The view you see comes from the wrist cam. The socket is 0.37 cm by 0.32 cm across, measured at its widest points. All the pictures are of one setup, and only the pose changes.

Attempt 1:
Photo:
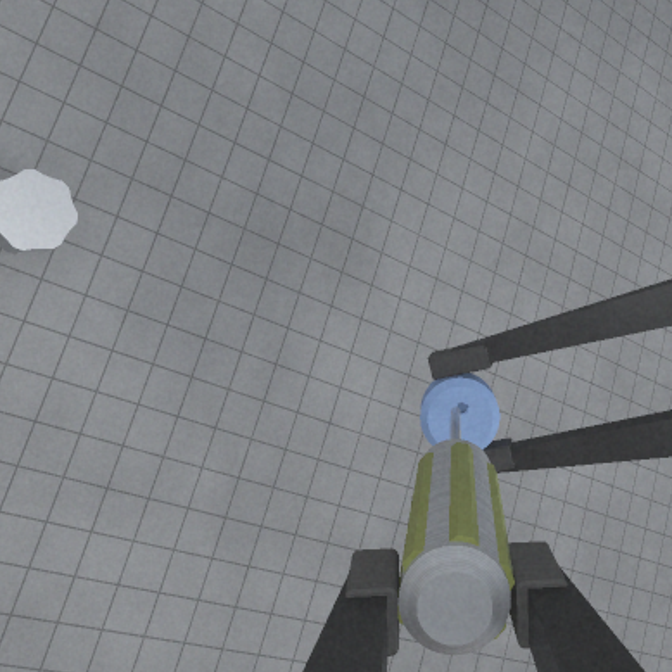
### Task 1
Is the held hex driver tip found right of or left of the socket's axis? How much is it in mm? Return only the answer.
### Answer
Left, 2.1 mm
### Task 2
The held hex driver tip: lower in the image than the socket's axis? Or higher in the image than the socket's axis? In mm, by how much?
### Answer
Lower, 0.5 mm
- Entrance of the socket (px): (461, 408)
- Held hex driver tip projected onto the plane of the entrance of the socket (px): (455, 409)
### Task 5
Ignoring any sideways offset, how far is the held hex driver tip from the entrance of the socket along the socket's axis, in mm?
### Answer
Can't tell exactly from nearly end-on: roughly 0 to 24 mm. A side view would settle it.

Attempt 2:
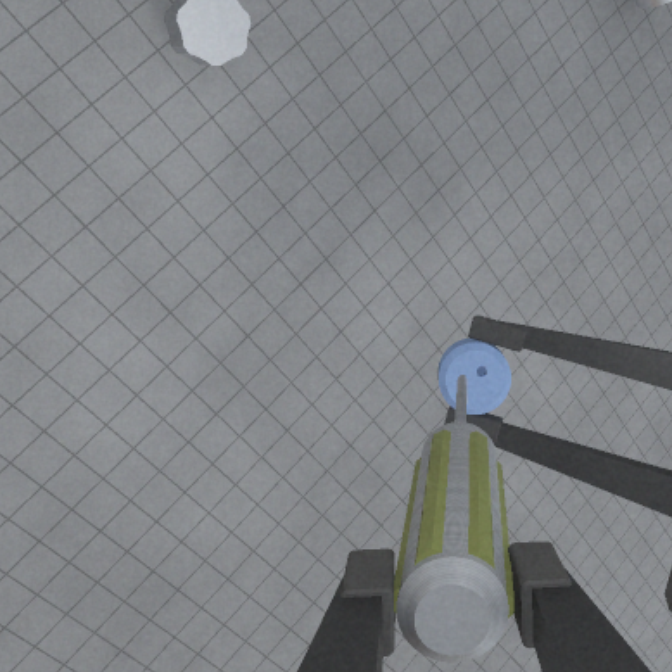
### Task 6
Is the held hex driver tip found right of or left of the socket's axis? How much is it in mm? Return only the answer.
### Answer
Left, 7.9 mm
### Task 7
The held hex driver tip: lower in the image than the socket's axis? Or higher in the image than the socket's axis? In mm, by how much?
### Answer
Higher, 2.6 mm
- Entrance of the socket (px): (481, 371)
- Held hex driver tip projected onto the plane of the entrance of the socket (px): (458, 364)
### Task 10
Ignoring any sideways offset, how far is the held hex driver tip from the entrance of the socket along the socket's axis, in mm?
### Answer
Can't tell exactly from nearly end-on: roughly 21 to 54 mm. A side view would settle it.

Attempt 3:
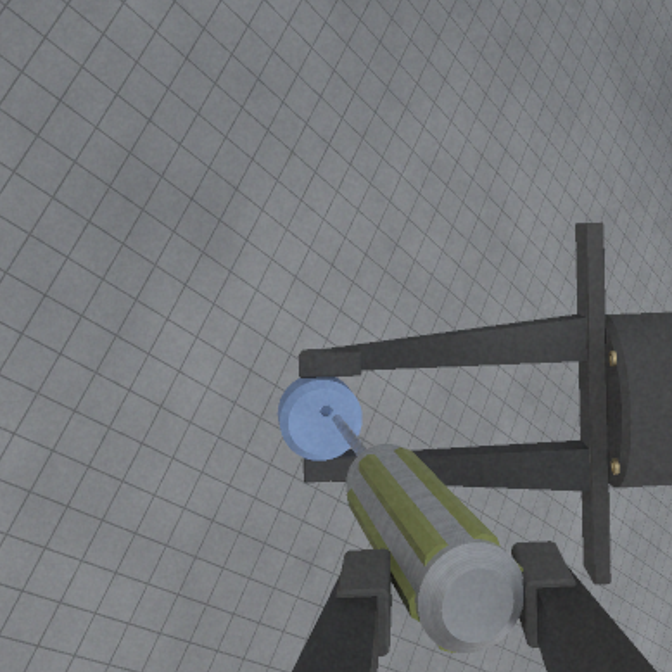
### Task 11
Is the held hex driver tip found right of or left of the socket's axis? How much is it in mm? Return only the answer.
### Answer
Right, 3.0 mm
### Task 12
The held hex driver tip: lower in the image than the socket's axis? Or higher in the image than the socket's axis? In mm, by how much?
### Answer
Lower, 2.1 mm
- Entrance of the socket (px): (325, 411)
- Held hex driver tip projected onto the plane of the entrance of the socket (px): (335, 417)
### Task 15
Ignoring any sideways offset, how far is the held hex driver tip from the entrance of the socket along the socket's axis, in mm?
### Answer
Can't tell exactly from nearly end-on: roughly 0 to 25 mm. A side view would settle it.
